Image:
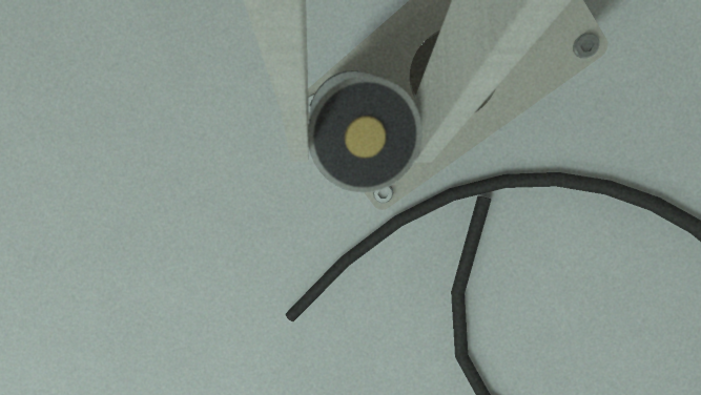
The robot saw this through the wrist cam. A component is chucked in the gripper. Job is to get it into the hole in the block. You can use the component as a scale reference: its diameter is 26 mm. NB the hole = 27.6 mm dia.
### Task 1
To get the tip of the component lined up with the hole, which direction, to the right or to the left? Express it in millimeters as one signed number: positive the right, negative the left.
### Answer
+31
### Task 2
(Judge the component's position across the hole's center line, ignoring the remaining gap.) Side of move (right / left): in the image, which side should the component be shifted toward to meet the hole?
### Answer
Right
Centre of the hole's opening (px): (454, 74)
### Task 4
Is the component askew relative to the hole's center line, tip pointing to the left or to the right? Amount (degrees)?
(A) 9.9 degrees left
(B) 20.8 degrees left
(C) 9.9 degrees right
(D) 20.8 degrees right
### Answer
A
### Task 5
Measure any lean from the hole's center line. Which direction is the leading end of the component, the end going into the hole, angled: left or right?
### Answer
left
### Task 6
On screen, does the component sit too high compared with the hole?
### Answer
No
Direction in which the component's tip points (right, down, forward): [-0.01, -0.38, 0.93]
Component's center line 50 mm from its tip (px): (365, 136)
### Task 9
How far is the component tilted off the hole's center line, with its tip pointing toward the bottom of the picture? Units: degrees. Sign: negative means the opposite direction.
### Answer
0.0
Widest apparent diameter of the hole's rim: 97 px
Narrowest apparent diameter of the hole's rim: 87 px
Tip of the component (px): (350, 114)
